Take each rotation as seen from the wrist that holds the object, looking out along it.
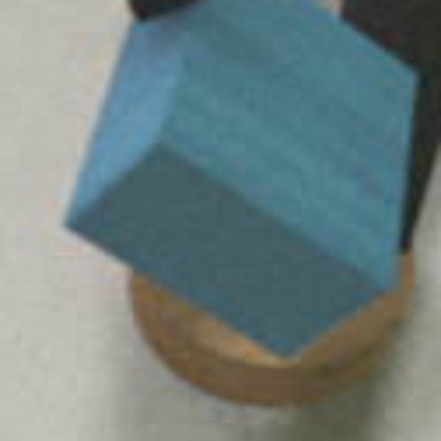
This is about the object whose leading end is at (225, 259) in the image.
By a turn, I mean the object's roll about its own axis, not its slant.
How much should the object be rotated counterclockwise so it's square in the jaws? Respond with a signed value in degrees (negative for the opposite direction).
+20.2
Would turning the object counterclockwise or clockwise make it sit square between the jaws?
counterclockwise
